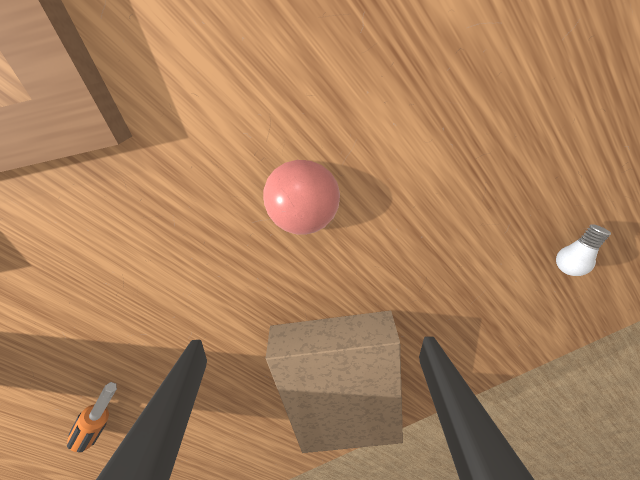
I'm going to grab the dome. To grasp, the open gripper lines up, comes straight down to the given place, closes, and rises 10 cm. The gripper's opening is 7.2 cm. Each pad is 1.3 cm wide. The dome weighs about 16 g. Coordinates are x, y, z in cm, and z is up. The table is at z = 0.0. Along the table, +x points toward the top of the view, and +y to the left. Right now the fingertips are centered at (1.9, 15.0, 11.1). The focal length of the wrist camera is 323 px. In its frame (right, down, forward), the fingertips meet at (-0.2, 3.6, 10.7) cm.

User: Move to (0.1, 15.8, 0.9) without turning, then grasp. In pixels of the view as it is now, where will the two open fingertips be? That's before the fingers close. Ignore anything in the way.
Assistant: (242, 235) and (357, 234)

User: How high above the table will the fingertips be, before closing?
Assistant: 0.9 cm

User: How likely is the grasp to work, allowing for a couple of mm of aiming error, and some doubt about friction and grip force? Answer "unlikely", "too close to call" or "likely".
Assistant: unlikely

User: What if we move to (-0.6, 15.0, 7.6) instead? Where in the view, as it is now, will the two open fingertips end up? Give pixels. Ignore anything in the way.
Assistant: (235, 324) and (391, 322)

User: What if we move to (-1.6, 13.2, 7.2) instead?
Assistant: (276, 332) and (422, 330)

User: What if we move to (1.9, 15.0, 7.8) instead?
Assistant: (226, 285) and (399, 283)
